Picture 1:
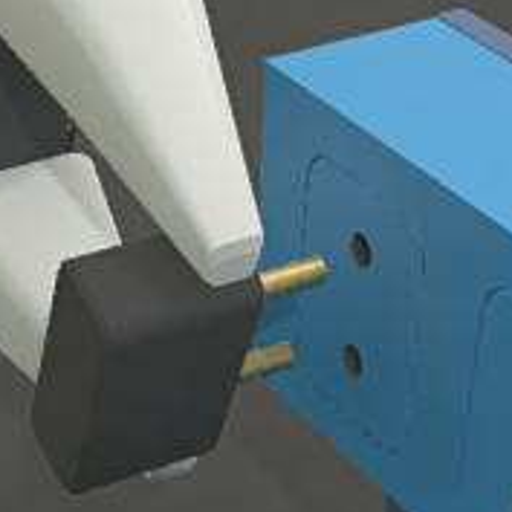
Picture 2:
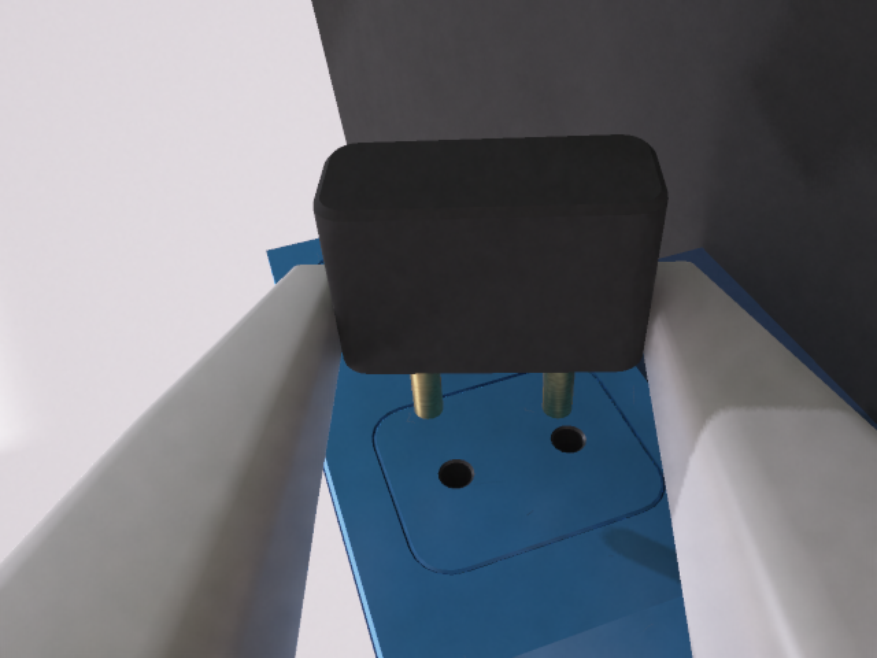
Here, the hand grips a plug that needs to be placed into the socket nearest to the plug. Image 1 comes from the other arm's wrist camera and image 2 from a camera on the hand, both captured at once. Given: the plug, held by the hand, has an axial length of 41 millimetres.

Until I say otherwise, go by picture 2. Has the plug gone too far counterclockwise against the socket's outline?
No

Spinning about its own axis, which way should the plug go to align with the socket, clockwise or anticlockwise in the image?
It should go anticlockwise.

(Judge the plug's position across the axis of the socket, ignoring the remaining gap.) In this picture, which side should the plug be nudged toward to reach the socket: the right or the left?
It should be nudged toward the right.
